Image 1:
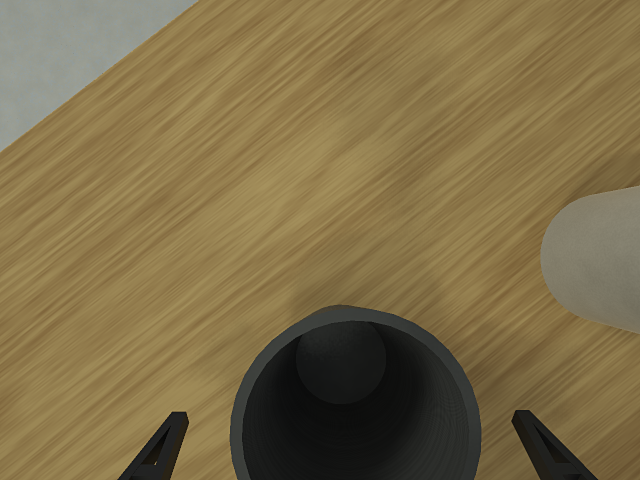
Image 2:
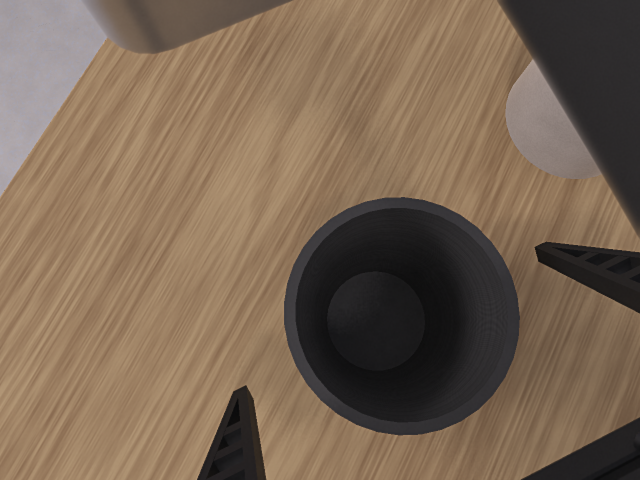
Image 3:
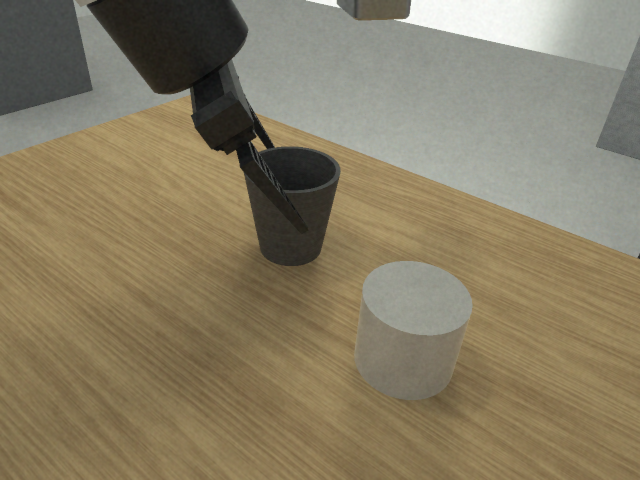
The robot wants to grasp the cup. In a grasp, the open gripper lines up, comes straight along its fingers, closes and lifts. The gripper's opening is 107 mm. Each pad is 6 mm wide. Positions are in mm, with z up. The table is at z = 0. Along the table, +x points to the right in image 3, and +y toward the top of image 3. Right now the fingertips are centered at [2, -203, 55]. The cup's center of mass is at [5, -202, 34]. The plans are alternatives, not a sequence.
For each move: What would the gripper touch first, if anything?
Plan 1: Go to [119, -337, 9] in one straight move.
The cup
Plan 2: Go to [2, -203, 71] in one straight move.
Nothing
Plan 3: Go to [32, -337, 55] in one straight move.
The cup
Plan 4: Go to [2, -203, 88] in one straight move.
Nothing
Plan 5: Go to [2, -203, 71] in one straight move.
Nothing
